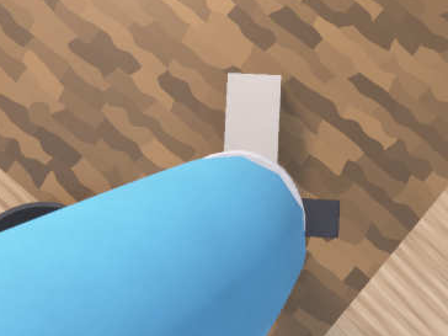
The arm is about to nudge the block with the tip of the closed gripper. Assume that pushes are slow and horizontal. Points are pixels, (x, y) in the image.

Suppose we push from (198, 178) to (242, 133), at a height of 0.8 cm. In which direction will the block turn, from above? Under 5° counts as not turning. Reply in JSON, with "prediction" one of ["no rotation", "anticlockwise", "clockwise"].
{"prediction": "anticlockwise"}
